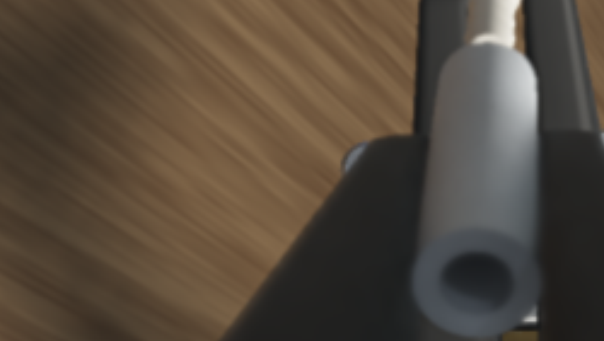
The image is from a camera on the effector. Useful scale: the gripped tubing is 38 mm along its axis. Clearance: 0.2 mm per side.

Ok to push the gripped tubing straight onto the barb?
Yes. It's lined up and straight, so guide it straight on.
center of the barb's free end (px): (488, 52)
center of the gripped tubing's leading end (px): (487, 85)
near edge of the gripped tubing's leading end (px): (489, 40)
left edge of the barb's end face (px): (469, 51)
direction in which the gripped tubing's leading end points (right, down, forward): [0.00, -0.46, 0.89]
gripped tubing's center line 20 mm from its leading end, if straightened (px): (482, 176)
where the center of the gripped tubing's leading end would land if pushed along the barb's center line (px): (488, 52)
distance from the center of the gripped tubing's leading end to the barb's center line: 0 mm
